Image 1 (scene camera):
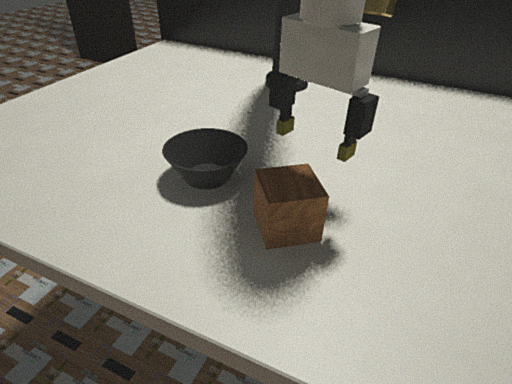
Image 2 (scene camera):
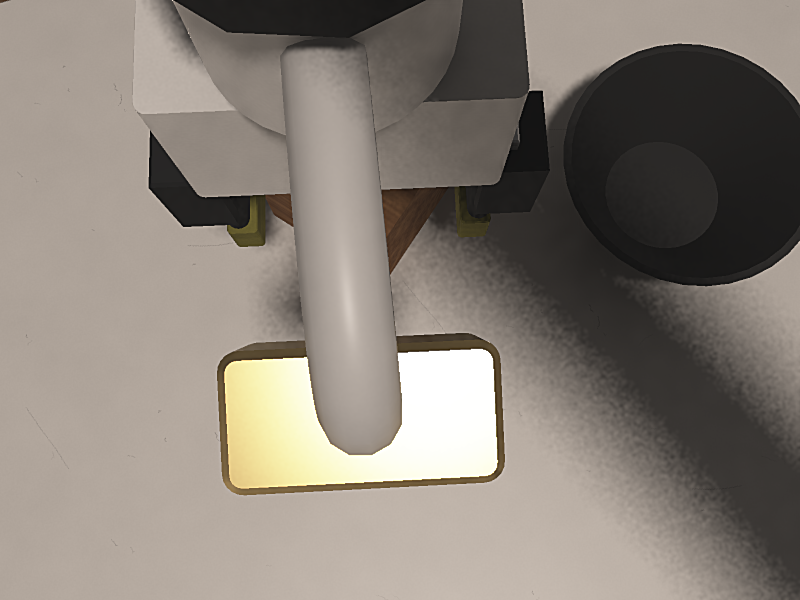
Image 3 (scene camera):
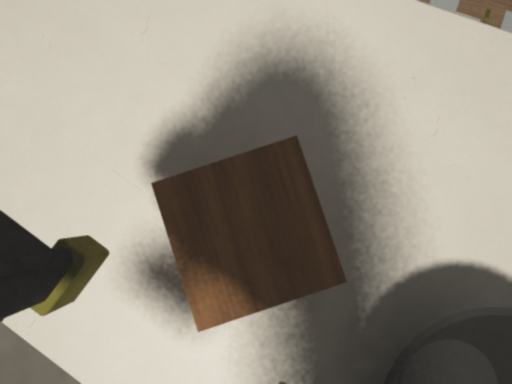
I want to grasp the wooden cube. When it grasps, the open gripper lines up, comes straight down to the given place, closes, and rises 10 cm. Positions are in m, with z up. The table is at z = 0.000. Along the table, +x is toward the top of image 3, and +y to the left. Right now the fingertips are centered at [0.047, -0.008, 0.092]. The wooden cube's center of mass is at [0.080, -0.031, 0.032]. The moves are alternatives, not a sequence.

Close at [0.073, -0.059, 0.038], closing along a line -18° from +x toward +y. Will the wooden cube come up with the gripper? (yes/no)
no

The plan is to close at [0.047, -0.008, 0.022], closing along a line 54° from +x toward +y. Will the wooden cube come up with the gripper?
No

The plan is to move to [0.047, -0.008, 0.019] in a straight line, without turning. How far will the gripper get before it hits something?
All the way

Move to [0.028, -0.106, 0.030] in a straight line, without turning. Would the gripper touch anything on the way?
Yes

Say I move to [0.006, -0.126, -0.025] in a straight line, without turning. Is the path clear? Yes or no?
No
